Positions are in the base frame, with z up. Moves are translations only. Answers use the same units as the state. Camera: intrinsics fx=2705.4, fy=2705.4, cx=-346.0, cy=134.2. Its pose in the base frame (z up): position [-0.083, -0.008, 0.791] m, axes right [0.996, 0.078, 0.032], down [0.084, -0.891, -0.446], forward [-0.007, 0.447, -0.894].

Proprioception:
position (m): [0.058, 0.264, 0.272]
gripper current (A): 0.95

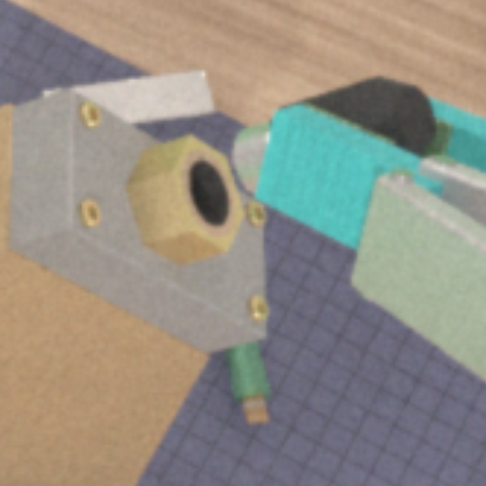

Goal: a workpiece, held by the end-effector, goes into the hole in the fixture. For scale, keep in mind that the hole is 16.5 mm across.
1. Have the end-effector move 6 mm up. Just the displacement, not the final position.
[0.000, 0.000, 0.006]
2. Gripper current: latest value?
0.95 A
